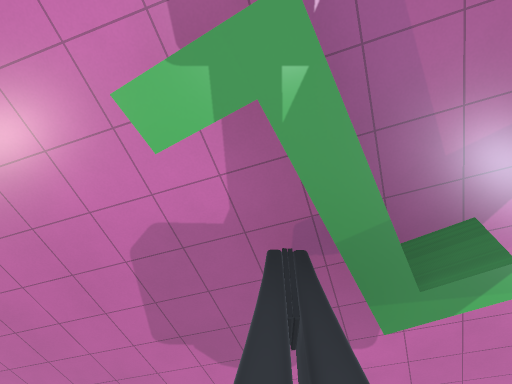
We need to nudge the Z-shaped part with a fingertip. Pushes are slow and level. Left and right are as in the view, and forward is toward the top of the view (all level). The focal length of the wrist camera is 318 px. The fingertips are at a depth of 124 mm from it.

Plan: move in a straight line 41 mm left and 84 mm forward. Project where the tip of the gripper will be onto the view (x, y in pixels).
(142, 18)

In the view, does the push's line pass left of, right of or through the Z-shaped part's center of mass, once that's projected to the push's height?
Left of it

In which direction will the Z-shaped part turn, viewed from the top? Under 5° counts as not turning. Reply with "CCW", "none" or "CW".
CW
